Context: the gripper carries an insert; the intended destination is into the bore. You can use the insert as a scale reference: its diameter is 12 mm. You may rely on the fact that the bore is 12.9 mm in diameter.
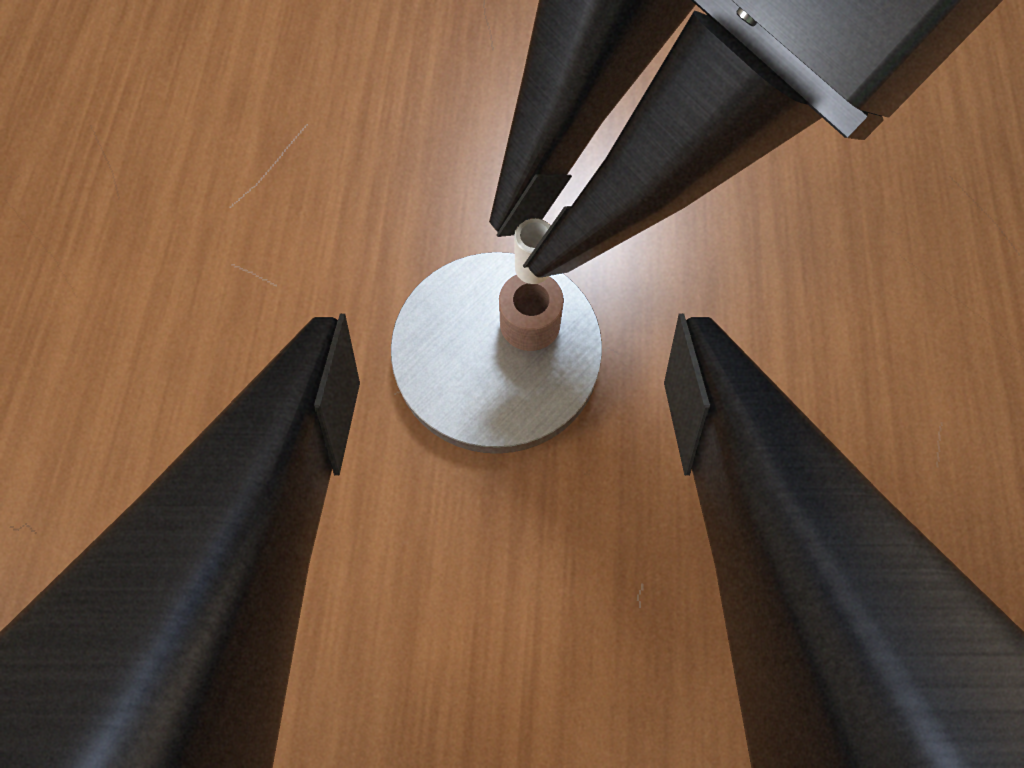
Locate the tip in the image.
(533, 267)

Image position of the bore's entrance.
(531, 299)

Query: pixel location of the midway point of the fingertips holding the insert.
(527, 249)

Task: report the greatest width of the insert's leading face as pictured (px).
37 px

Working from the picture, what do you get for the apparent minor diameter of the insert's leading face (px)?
33 px

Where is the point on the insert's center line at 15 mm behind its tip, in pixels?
(534, 242)

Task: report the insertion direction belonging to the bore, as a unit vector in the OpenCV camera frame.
[0.01, 0.34, 0.94]

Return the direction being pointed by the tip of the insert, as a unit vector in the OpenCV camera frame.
[0.01, 0.34, 0.94]

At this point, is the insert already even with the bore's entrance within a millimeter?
no

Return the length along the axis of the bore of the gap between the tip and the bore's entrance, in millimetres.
22.8 mm

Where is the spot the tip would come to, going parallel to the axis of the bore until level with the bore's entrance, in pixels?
(531, 299)

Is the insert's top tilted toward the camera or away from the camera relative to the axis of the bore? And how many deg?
toward, 0.1°
